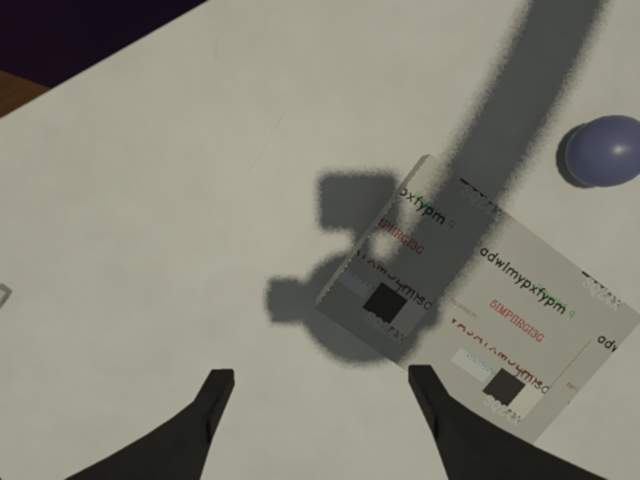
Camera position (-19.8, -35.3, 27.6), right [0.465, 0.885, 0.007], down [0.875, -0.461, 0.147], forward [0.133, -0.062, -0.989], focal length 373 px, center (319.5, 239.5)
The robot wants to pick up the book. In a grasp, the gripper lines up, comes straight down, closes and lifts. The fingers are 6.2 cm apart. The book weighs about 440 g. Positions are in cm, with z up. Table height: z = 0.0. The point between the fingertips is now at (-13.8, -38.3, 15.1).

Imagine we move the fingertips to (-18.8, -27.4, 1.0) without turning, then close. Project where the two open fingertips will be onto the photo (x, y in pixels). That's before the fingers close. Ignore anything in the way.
(379, 145) and (468, 143)

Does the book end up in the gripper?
No
